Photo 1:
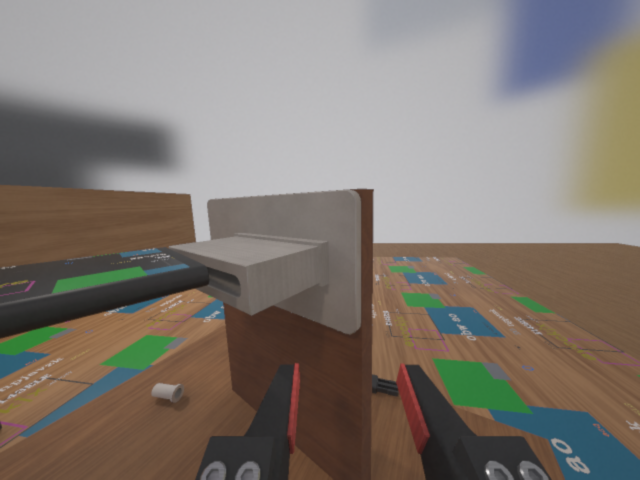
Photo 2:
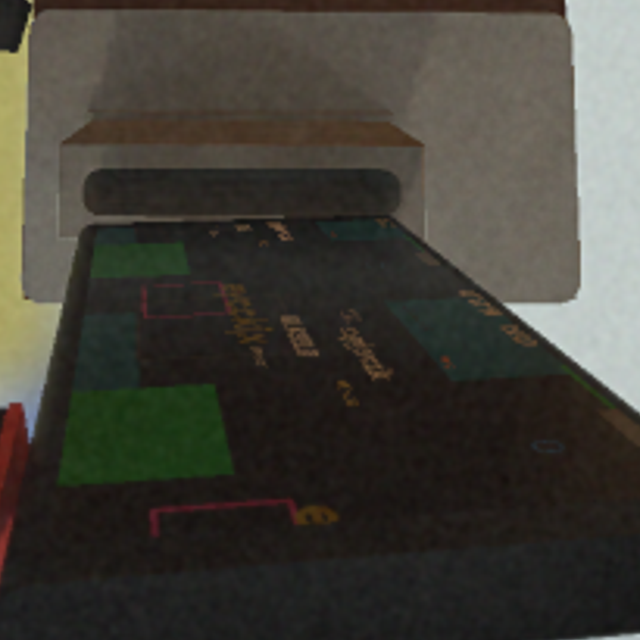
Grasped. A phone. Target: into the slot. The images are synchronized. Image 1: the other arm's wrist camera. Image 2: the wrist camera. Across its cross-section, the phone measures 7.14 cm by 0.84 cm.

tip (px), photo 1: (182, 262)
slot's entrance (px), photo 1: (201, 274)
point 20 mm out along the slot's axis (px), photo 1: (156, 285)
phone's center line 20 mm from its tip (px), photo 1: (130, 271)
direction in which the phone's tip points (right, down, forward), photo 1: [0.70, -0.13, 0.71]
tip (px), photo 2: (242, 238)
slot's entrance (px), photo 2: (242, 192)
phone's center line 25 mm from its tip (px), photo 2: (259, 272)
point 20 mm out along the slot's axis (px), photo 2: (244, 211)
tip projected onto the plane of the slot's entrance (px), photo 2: (242, 229)
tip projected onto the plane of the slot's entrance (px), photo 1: (199, 258)
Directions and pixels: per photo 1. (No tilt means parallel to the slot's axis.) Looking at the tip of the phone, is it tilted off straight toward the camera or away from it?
Toward
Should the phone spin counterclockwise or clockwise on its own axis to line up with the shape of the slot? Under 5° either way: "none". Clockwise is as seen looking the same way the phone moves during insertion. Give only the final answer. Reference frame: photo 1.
none
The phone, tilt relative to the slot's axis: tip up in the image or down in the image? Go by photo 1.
down
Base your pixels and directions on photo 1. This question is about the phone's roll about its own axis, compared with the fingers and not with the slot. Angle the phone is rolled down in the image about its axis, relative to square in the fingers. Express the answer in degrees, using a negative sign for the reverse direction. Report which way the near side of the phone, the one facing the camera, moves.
0
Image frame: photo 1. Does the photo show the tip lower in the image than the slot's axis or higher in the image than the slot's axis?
higher
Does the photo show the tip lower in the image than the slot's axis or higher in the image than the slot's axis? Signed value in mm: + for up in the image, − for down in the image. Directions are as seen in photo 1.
+8.0
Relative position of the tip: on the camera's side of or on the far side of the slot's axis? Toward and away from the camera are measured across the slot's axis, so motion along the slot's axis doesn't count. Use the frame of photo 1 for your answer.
camera's side
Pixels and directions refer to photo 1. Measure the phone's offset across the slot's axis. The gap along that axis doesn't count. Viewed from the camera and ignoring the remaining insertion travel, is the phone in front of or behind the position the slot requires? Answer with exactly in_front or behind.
in_front
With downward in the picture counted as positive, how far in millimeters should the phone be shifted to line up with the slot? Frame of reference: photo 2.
-8.3 mm
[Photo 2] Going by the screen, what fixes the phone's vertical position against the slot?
Bring it higher
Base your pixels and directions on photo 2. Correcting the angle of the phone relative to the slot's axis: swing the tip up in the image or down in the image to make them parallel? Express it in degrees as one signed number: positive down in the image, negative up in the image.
+1
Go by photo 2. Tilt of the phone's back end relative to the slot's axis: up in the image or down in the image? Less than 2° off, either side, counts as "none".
none
